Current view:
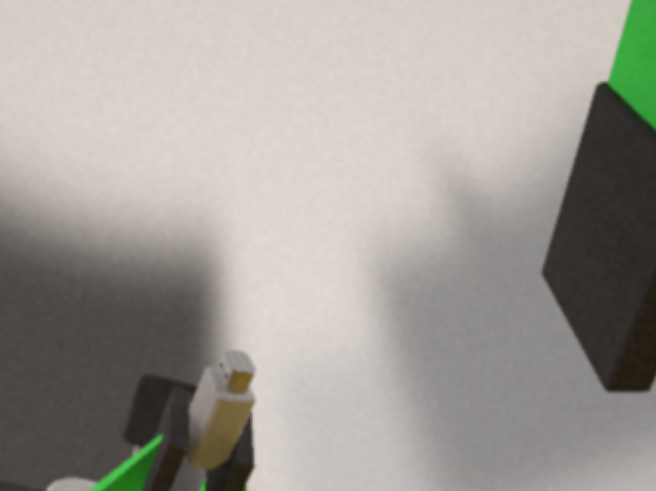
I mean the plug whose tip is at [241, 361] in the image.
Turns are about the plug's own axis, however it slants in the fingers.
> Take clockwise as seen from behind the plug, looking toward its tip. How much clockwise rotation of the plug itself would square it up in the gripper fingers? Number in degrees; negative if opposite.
-18
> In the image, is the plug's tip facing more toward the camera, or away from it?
Toward
